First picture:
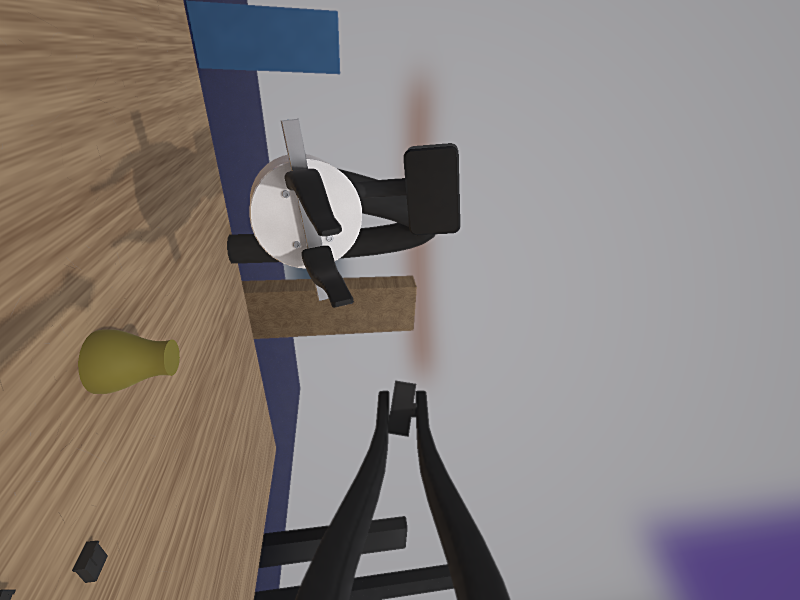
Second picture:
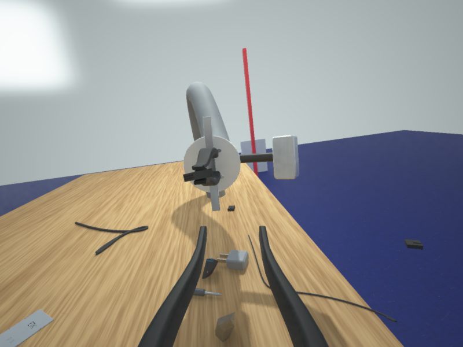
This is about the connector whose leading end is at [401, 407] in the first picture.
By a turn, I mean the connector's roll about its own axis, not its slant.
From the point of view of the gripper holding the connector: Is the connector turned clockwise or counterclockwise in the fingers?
clockwise
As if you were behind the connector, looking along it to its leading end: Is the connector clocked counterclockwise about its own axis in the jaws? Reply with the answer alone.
no
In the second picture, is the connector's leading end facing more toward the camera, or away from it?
toward
